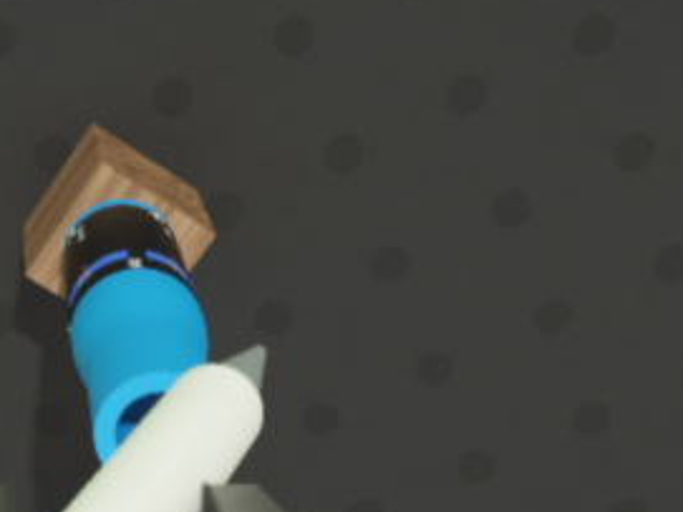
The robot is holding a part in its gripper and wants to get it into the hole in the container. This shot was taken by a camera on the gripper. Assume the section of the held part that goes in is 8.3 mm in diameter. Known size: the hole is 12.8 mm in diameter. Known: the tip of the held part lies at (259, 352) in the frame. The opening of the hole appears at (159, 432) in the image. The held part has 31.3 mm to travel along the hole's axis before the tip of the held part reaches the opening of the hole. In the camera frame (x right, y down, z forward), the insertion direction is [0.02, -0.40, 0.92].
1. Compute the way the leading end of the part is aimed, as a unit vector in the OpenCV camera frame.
[0.38, -0.34, 0.86]
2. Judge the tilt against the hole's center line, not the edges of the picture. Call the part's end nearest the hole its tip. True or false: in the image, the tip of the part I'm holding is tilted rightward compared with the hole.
True
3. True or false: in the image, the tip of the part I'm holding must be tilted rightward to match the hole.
False
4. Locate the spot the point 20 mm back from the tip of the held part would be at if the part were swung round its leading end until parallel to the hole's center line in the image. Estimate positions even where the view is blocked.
(287, 419)
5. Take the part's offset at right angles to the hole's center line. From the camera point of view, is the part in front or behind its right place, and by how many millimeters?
In front, 20.5 mm
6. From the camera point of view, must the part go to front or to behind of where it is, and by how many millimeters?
To behind, 20.5 mm
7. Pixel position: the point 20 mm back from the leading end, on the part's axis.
(217, 407)
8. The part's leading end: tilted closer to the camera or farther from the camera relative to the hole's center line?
Farther
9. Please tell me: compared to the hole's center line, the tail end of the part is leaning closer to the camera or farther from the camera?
Closer
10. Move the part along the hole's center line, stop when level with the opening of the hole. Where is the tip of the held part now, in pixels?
(224, 270)
